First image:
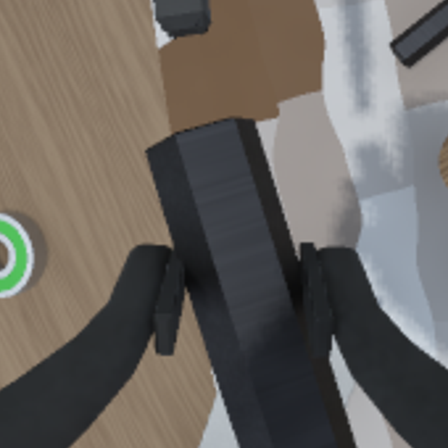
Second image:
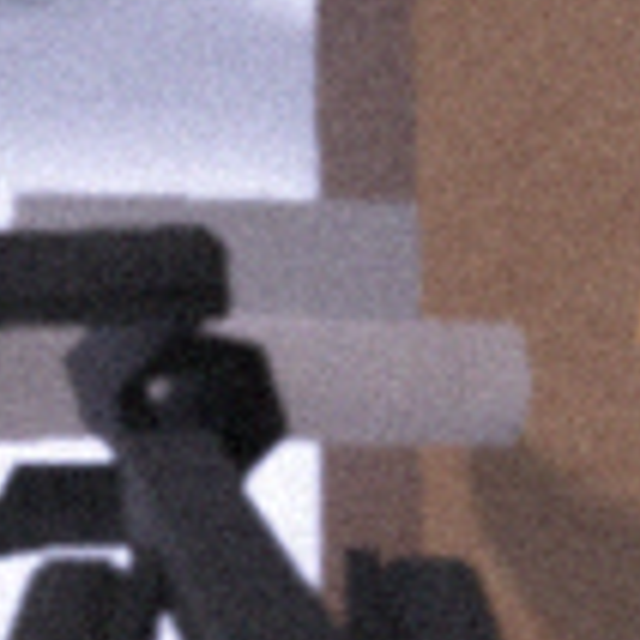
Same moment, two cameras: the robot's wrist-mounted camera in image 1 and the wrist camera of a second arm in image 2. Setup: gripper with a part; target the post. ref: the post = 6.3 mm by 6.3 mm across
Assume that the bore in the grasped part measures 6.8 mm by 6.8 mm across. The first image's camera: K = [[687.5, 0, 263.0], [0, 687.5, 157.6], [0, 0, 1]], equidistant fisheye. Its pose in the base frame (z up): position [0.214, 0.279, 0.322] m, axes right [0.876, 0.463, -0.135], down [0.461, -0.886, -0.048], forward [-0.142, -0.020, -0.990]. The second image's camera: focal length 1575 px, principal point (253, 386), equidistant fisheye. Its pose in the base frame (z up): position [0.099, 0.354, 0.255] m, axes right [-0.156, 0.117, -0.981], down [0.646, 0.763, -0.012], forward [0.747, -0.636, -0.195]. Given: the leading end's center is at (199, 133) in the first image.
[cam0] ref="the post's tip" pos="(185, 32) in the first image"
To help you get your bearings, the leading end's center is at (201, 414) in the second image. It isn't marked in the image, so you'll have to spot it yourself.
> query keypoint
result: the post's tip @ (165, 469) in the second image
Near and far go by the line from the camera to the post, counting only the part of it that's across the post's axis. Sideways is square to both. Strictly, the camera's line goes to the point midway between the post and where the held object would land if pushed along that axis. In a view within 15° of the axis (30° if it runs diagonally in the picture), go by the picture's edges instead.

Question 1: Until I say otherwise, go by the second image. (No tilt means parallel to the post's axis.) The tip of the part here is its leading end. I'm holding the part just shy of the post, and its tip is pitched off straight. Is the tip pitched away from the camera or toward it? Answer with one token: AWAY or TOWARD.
TOWARD

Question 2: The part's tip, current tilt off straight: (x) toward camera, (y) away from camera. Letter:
x

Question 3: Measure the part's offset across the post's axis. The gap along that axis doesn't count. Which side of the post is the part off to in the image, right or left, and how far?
Right, 4 mm

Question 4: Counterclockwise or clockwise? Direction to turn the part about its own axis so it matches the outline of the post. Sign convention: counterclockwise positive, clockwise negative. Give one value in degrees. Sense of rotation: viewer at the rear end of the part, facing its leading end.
+14.6

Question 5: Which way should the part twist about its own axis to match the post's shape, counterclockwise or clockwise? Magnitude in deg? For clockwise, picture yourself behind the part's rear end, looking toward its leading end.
14.6° counterclockwise

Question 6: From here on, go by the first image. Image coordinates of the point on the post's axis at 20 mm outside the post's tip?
(202, 189)

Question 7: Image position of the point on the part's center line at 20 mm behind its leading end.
(245, 280)

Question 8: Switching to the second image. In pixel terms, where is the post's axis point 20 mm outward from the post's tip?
(126, 396)

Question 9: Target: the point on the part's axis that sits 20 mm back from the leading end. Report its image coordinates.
(165, 393)

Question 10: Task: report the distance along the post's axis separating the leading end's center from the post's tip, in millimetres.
12

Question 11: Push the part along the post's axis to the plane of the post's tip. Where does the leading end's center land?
(233, 461)

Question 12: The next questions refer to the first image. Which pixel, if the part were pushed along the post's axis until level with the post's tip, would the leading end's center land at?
(190, 42)
